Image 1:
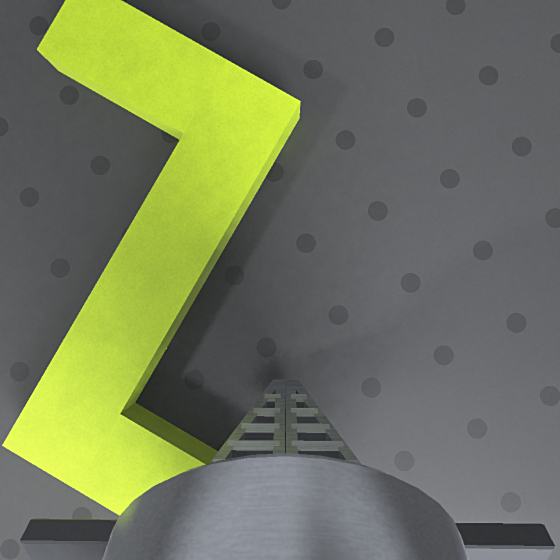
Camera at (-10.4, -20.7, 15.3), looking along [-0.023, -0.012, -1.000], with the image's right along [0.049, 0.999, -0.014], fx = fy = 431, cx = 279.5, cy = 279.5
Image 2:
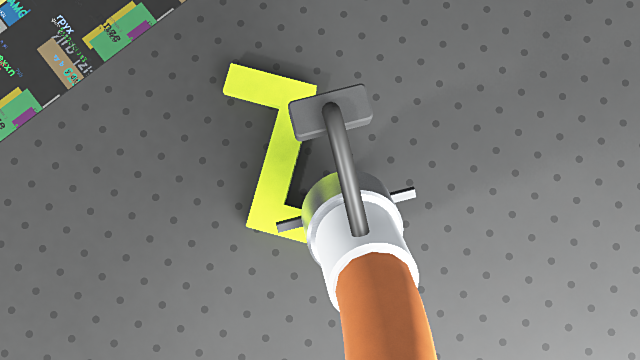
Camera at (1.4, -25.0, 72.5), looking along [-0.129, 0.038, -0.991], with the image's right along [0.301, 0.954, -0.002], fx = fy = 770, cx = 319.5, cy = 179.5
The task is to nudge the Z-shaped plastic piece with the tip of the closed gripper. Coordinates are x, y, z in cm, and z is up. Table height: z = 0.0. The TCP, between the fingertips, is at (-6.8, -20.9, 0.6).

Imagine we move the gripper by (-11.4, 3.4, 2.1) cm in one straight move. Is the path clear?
Yes

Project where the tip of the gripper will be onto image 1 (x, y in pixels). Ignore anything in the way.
(381, 24)

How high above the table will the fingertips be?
2.6 cm
